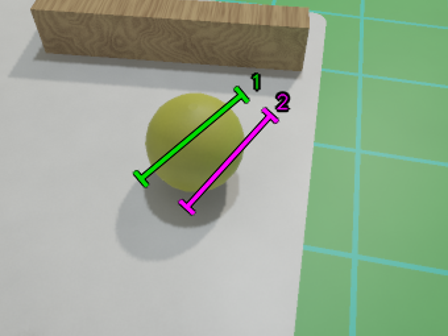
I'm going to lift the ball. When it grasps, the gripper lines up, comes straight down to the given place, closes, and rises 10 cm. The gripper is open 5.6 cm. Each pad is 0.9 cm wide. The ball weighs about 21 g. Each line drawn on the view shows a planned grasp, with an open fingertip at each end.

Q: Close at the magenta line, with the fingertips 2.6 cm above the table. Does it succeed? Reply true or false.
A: false
